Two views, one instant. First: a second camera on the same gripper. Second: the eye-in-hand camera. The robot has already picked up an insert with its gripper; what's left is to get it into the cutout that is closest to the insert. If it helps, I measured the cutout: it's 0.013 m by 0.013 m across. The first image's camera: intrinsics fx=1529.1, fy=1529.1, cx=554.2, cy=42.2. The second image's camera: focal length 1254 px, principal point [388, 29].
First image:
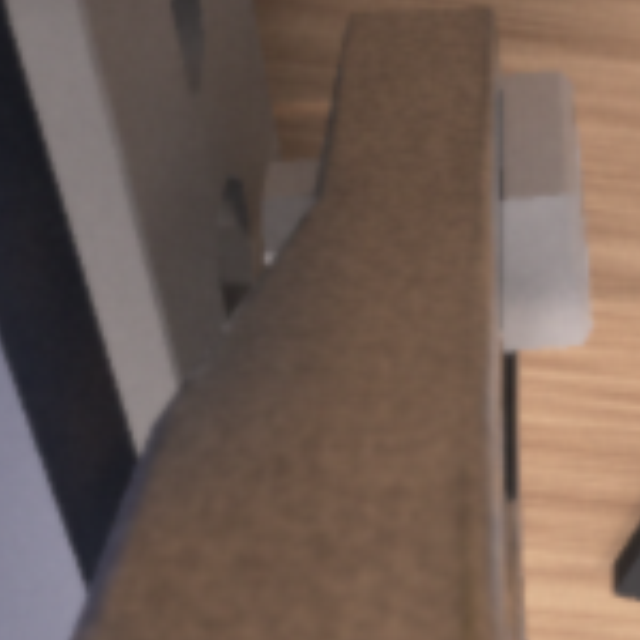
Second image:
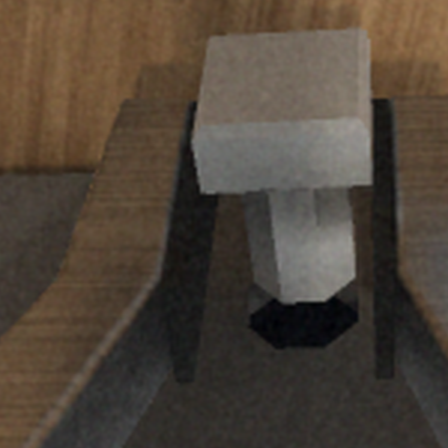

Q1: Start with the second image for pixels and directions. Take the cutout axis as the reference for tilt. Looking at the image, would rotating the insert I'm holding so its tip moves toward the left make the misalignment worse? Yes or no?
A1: No

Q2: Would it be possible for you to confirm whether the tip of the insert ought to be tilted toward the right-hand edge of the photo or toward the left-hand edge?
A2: It ought to be tilted toward the left-hand edge.

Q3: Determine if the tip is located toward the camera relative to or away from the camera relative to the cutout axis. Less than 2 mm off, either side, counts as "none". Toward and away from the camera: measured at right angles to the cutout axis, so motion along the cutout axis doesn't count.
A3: away

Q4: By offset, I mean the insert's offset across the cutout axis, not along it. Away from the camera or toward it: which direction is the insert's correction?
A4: Toward the camera.
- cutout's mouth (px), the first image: [235, 250]
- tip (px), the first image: [277, 229]
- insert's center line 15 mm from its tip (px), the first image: [444, 215]
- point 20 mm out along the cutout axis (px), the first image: [462, 239]
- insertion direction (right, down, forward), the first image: [-1.00, 0.05, 0.01]
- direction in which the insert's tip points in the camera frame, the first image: [-1.00, 0.09, 0.03]
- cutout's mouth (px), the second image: [302, 304]
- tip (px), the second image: [305, 264]
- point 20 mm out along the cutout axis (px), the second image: [295, 172]
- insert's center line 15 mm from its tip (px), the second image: [294, 166]
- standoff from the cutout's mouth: 0.33 cm
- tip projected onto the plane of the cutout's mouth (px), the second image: [306, 285]
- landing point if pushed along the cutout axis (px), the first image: [240, 231]

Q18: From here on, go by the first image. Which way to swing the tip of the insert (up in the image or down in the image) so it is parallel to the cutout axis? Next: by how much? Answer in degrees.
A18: 2° up

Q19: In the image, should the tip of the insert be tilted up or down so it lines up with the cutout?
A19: up
